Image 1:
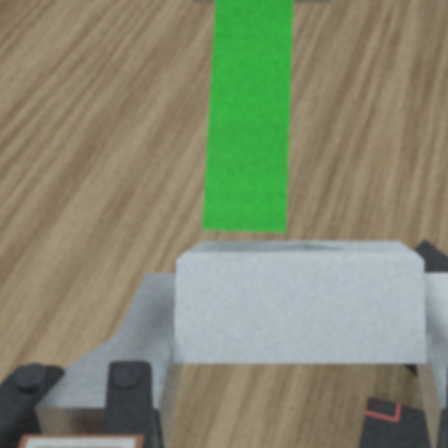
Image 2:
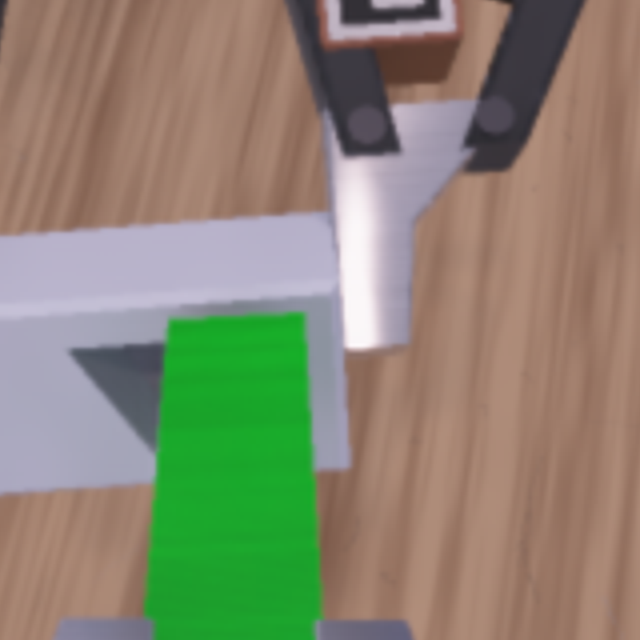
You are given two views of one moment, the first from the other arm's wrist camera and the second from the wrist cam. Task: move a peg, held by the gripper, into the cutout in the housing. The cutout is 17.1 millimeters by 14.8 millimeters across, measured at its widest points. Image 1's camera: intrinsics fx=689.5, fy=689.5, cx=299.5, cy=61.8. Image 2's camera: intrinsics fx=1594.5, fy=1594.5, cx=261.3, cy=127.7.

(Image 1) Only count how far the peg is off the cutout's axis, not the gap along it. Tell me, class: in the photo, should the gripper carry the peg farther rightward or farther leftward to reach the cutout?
It should carry it farther rightward.

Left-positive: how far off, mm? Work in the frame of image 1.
11 mm

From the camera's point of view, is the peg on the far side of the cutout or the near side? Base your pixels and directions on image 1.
The near side

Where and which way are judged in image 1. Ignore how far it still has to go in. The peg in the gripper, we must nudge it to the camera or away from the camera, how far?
Away from the camera, 5 mm.

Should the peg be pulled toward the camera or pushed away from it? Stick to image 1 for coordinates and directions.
pushed

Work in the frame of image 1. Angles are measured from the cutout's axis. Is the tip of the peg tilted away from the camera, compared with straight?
No

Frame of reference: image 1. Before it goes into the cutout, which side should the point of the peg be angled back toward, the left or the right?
It should be angled back toward the right.

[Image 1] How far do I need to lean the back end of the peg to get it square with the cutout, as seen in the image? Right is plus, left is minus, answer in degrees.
-2°

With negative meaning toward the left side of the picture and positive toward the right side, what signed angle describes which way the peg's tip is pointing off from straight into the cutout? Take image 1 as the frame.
-2°
